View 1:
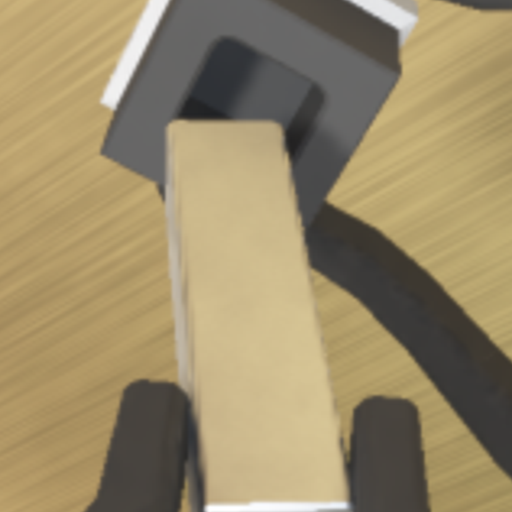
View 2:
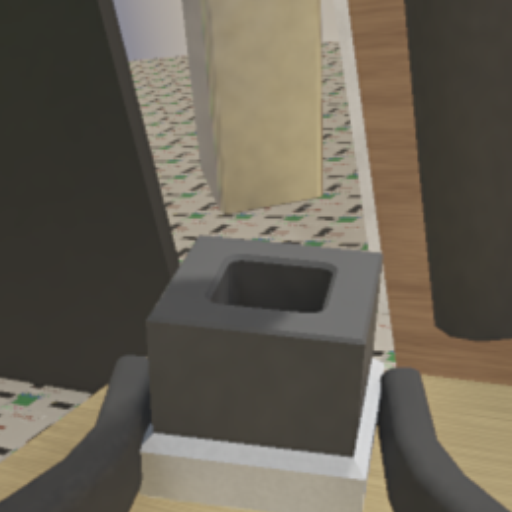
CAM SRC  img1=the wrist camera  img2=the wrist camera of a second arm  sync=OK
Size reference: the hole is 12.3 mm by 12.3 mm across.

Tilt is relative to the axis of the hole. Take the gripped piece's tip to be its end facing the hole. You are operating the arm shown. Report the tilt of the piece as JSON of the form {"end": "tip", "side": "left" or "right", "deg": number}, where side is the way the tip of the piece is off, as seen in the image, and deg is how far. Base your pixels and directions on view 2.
{"end": "tip", "side": "right", "deg": 4}
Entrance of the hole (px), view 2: (273, 282)
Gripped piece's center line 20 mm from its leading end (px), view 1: (239, 291)
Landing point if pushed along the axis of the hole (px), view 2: (258, 277)
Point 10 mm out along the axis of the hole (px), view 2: (276, 194)
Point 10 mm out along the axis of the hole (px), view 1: (240, 156)
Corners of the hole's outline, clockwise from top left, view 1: (221, 35), (329, 95), (272, 193), (166, 137)
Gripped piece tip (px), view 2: (260, 181)
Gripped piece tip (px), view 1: (223, 171)
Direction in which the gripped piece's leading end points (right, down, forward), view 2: [0.04, 0.69, 0.73]
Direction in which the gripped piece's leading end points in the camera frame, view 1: [-0.13, -0.68, 0.72]
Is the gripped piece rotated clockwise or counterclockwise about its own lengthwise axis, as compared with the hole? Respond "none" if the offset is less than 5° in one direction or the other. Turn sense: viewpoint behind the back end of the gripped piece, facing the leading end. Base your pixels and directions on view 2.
Counterclockwise
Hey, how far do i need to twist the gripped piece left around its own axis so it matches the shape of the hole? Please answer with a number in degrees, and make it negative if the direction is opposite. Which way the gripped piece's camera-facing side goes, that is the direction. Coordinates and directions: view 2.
25
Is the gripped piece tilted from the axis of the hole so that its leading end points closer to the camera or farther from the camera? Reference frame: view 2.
Farther
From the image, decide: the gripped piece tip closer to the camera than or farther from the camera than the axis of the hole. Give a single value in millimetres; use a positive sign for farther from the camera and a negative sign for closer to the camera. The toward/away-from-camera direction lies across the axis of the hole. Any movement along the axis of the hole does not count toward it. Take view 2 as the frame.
1
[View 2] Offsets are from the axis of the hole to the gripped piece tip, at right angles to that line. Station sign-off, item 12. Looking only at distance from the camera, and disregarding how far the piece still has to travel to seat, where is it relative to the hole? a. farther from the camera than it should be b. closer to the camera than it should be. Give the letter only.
a
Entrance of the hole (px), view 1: (247, 116)
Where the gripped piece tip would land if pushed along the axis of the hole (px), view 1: (231, 127)
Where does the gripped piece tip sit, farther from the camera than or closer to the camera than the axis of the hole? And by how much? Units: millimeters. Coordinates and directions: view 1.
1 mm farther
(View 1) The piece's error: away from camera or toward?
Away from the camera.
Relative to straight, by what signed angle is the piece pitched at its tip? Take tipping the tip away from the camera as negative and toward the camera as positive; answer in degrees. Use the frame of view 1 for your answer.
+6°
